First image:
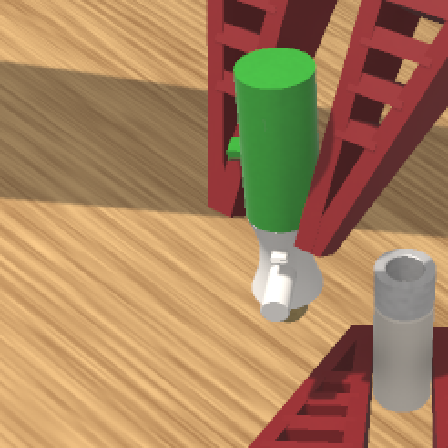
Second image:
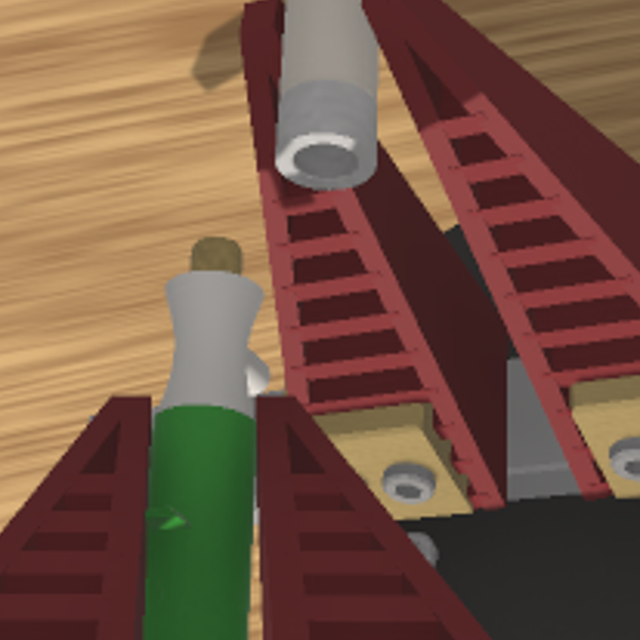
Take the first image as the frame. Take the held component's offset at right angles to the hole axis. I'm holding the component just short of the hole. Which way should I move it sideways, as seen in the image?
Right.

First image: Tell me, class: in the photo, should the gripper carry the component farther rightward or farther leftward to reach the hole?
It should carry it farther rightward.

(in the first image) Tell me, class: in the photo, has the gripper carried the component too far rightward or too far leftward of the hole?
It has carried it too far leftward.

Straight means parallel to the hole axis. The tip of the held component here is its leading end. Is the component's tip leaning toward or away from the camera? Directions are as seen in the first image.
It's leaning away from the camera.

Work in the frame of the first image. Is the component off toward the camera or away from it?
toward
